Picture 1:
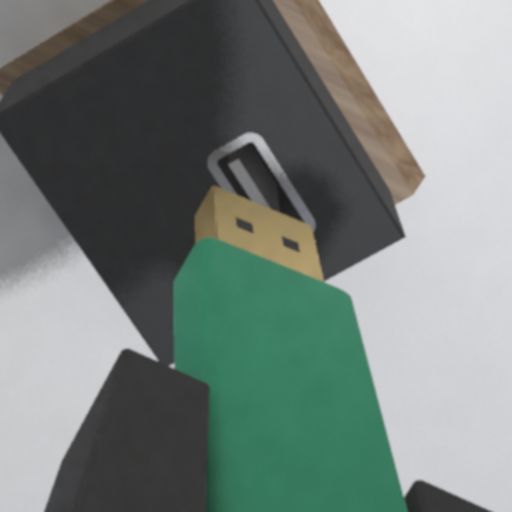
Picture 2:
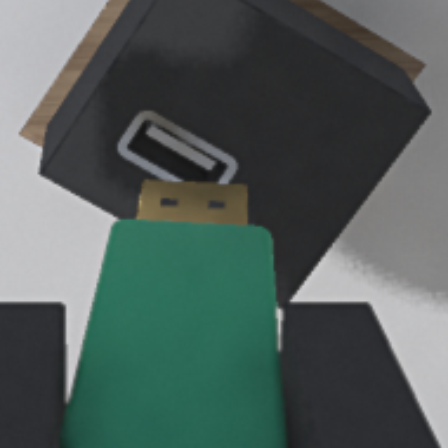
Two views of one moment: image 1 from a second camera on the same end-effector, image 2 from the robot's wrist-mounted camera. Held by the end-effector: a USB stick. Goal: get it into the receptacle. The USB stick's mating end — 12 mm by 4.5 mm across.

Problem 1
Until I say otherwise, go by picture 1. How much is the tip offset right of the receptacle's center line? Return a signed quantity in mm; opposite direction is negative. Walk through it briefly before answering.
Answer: Tip at [253, 221], receptacle at [261, 194]
Gap along the axis ≈ 9.3 mm
Pushed straight in, it lands at [251, 185]
Its miss has a component of 9.7 px left
Scale that way ≈ 8.7 px/mm
Offset = 9.7 / 8.7 = 1.1 mm
=> -1.1
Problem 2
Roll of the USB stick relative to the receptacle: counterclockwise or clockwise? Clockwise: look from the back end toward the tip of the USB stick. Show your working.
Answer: Across its tip, its midline runs from [202, 200] to [302, 241]
Matched to the receptacle, that would run from [224, 179] to [281, 261]
So it's rolled about 32° counterclockwise
=> counterclockwise
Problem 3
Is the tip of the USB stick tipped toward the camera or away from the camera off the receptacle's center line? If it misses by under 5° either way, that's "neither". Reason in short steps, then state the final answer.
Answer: Tip at [253, 221]
30 mm back along its center line: [281, 426]
If it were straight, that would be at [260, 390]
The difference has a component of 39.5 px away from the camera
At about 11.02 px/mm, that's 39.5 / 11.02 = 3.6 mm
Its back end leans asin(3.6 / 30) = 7° that way, so its tip points toward the camera
=> toward
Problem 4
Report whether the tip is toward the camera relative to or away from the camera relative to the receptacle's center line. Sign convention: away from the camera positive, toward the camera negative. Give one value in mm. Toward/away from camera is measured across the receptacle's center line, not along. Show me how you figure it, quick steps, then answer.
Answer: Picture 1: tip at [253, 221], receptacle at [261, 194]
Picture 2: tip at [194, 199], receptacle at [177, 156]
Let g be the gap along the axis, d the offset away from picture 1's camera, and s the offset to the right in picture 1
s ≈ -1.1 mm
In picture 1 it looks 2.8 mm out along the axis: 0.42 g + 0.91 d + 0.01 s = 2.8
In picture 2 it looks 5.0 mm out along the axis: 0.48 g - 0.8 d + 0.36 s = 5.0
Solving: g = 9.3 mm, d = -1.2 mm
=> -1.2
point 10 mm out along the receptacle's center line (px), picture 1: [264, 234]
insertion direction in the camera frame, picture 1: [0.00, -0.23, 0.97]
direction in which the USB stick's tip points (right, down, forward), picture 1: [-0.06, -0.34, 0.94]
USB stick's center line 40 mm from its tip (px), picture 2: [175, 434]
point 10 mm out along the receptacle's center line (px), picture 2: [181, 199]
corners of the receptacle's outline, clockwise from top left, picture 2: [145, 117], [229, 165], [208, 195], [124, 148]
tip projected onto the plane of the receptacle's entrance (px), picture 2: [189, 160]
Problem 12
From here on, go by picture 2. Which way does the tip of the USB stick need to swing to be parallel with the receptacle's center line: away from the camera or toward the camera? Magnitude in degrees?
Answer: toward, 5°
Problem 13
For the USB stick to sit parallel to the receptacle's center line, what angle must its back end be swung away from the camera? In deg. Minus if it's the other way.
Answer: +5
